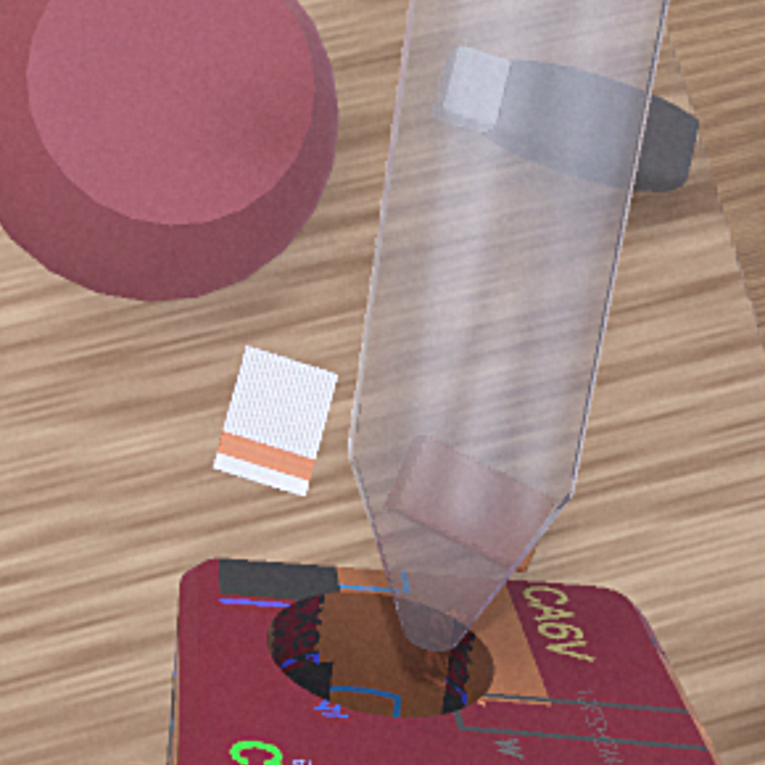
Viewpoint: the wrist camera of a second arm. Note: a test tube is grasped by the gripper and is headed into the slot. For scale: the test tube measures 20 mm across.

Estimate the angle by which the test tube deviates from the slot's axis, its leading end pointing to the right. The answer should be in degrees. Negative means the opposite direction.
-2
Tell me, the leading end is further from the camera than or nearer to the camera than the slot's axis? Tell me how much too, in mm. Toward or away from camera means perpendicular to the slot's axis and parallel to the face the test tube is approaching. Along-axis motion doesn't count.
3 mm further
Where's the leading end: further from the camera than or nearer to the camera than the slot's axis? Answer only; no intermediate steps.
Further
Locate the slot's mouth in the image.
(379, 650)
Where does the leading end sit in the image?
(430, 636)
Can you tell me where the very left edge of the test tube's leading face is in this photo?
(404, 630)
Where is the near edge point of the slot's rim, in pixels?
(369, 713)
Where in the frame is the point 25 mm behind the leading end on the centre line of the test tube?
(470, 395)
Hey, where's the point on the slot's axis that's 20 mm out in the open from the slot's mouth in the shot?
(402, 457)
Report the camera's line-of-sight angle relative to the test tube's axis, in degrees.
59
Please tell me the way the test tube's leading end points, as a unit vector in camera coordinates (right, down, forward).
[-0.06, 0.94, 0.33]
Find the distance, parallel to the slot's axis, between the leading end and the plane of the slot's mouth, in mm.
1 mm
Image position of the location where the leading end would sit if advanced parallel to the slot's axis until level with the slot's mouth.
(429, 643)
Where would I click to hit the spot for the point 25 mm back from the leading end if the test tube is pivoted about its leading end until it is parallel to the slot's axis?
(462, 392)
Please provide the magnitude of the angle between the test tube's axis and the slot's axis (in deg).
2
